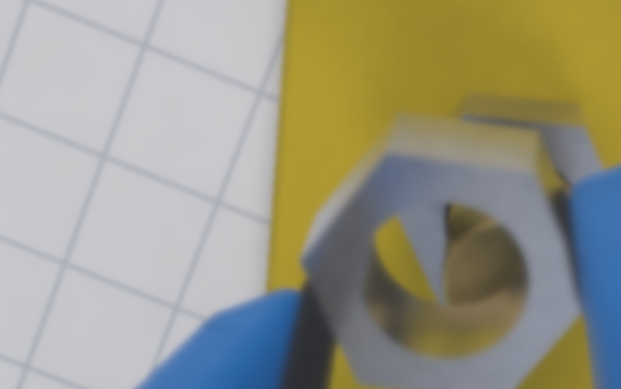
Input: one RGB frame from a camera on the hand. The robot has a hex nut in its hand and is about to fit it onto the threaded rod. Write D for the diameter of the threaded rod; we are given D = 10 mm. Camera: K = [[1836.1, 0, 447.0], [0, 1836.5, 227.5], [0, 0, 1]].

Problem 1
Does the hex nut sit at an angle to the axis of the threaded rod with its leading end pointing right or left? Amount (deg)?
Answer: right, 1.4°
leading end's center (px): (453, 232)
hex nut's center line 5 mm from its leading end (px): (448, 260)
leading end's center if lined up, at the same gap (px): (511, 297)
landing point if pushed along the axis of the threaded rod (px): (454, 222)
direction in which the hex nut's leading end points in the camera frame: [0.07, -0.36, 0.93]
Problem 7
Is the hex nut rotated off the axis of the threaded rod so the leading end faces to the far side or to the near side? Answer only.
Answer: near side
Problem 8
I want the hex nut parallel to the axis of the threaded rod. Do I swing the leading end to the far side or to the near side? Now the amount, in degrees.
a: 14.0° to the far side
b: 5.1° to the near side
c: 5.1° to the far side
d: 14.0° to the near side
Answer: c
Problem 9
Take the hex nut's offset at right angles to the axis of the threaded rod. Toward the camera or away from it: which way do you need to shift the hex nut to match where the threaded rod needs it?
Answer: Away
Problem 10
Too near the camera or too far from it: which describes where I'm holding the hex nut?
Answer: Too near the camera.
